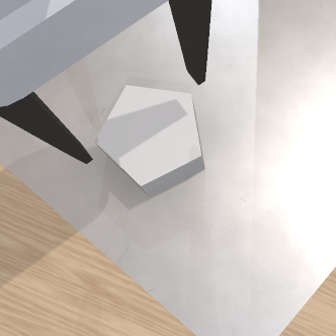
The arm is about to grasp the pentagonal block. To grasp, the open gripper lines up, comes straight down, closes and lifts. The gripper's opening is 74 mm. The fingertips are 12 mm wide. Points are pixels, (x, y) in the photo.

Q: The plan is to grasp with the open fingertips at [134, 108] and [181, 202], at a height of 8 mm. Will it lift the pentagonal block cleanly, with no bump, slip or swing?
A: No.
